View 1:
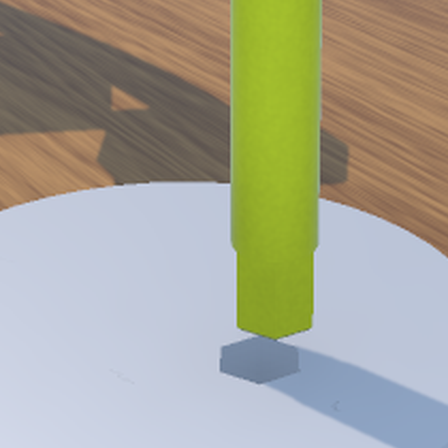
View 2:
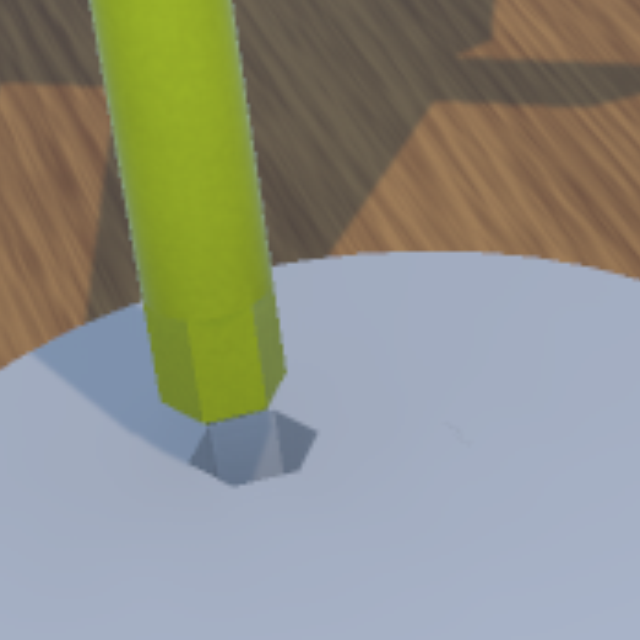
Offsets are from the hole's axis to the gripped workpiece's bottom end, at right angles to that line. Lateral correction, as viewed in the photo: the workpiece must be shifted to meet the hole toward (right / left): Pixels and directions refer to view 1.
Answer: Left
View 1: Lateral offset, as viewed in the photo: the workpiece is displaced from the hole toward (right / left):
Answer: Right
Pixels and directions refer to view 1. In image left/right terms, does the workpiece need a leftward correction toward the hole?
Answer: Yes
